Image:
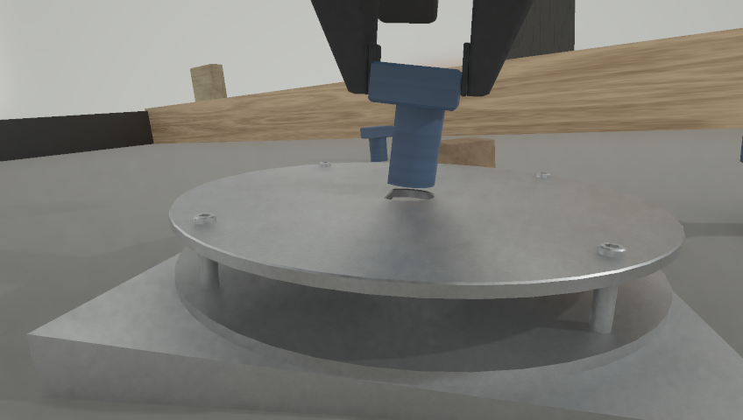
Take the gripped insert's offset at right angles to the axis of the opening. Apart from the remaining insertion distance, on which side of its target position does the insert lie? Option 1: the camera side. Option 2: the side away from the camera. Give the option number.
2
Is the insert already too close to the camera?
No
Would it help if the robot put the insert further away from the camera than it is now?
No
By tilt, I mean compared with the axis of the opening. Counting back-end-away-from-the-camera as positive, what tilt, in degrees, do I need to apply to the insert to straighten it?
2 degrees
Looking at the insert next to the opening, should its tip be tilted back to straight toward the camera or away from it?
Its tip should be tilted back toward the camera.
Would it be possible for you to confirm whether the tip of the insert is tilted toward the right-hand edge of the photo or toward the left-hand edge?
It is tilted toward the left-hand edge.
